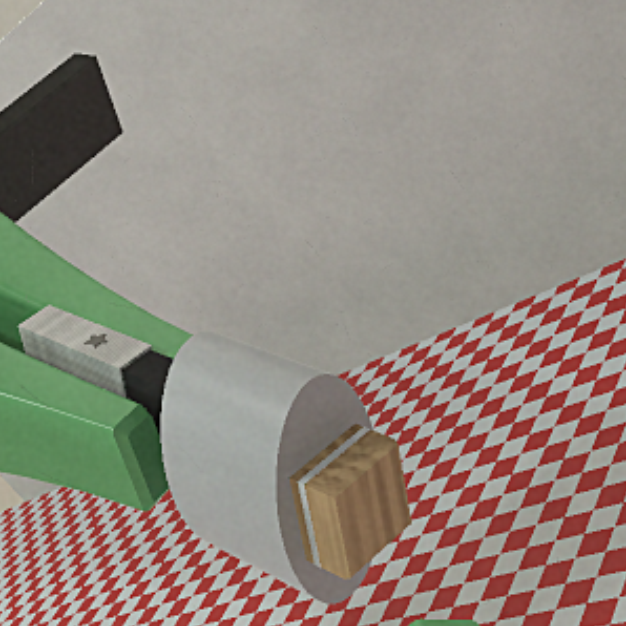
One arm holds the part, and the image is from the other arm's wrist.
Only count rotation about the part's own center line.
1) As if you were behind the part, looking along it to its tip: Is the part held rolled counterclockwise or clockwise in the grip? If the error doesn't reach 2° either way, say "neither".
Counterclockwise
